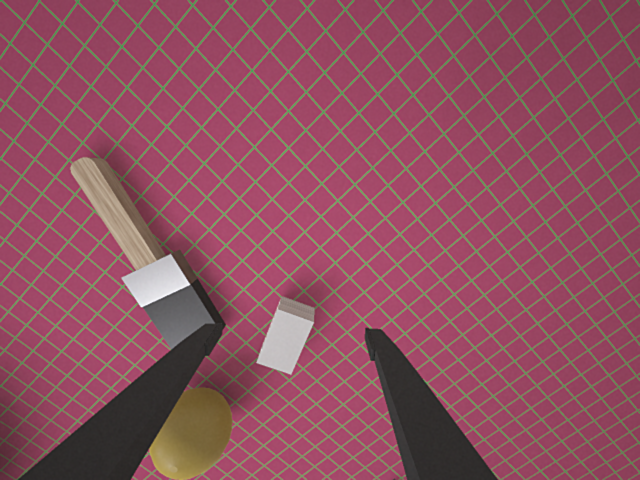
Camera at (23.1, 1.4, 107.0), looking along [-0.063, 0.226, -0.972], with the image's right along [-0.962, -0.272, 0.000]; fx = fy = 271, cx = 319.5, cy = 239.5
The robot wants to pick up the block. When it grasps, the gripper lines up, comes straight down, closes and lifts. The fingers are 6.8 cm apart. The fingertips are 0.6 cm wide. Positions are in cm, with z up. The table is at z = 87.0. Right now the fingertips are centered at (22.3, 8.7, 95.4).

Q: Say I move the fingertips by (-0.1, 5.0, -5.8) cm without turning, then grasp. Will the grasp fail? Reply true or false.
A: true

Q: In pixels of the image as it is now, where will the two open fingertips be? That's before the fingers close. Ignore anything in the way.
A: (238, 343) and (331, 346)

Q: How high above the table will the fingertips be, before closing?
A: 2.5 cm

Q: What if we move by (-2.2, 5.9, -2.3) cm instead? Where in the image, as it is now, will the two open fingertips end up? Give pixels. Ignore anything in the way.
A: (252, 398) and (363, 402)

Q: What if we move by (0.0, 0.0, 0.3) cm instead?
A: (220, 331) and (365, 335)

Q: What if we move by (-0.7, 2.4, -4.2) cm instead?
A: (247, 327) and (352, 330)
